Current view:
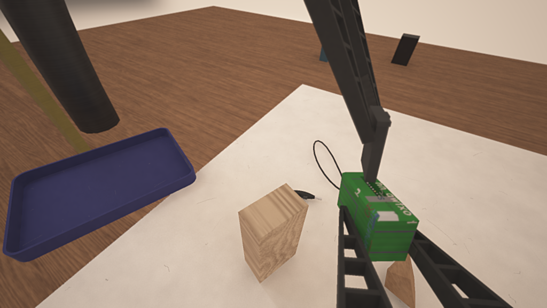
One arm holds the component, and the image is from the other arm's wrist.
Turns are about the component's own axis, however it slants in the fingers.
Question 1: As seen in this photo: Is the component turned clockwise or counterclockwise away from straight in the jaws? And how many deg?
counterclockwise, 24.1 degrees
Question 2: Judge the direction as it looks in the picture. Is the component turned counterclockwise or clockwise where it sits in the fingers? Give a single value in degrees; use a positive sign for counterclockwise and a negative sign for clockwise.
24.1
